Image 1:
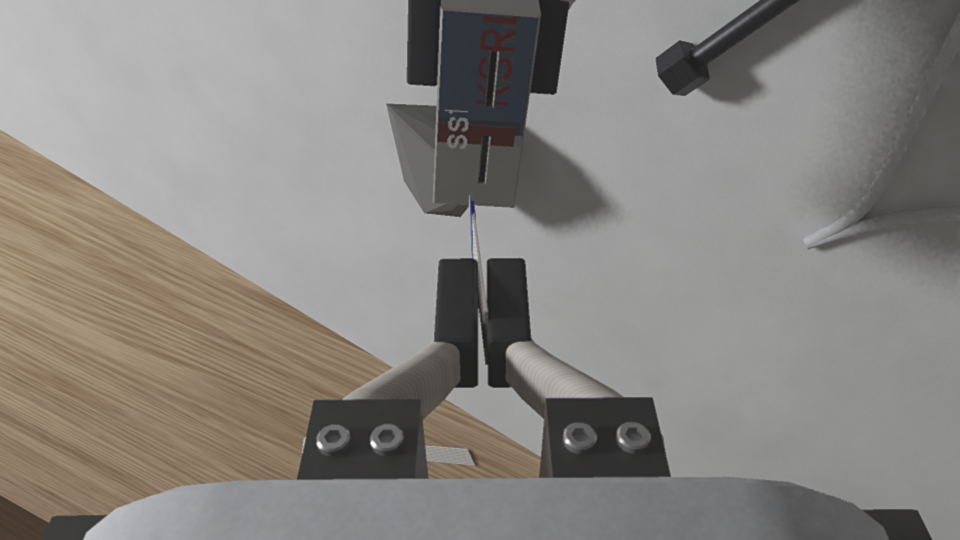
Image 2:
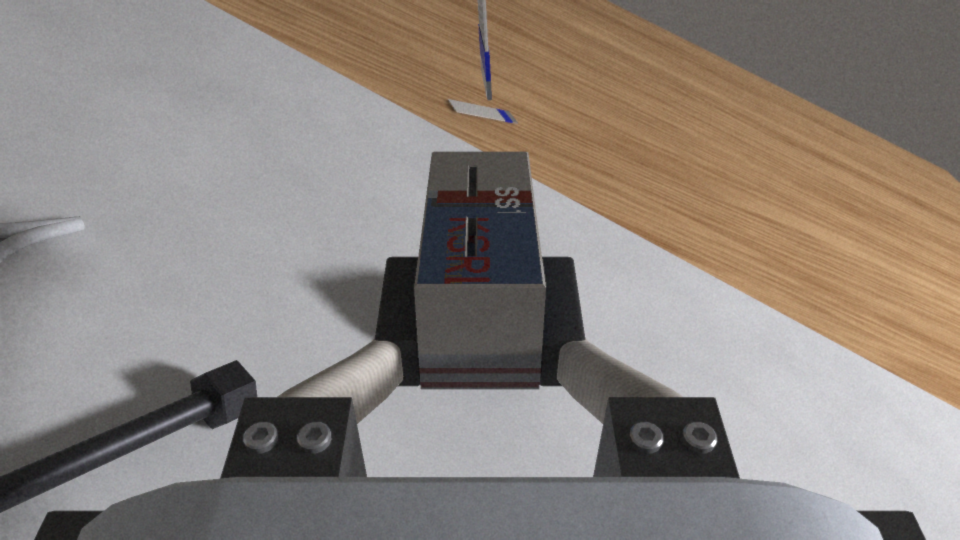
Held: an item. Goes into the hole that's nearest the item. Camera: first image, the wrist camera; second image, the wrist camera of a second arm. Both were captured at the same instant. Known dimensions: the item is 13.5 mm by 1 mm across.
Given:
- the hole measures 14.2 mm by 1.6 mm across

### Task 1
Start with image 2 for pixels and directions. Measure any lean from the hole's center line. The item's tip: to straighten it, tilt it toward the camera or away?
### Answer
Toward, by 7°.

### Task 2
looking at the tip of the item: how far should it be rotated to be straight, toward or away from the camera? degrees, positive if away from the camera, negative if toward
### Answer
-7°

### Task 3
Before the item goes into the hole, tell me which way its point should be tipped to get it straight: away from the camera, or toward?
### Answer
Toward

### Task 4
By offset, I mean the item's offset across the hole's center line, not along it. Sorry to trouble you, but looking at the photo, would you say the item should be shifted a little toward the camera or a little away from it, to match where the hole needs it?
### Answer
toward

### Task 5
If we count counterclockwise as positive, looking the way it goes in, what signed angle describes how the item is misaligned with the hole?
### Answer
5°

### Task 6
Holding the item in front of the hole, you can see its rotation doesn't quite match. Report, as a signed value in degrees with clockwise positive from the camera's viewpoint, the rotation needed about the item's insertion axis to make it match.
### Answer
+5 degrees

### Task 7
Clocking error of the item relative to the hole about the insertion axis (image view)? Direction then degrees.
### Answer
CCW 5 deg

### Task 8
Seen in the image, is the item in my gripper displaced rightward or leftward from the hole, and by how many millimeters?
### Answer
Rightward, 2.9 mm

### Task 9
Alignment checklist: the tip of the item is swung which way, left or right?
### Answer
right
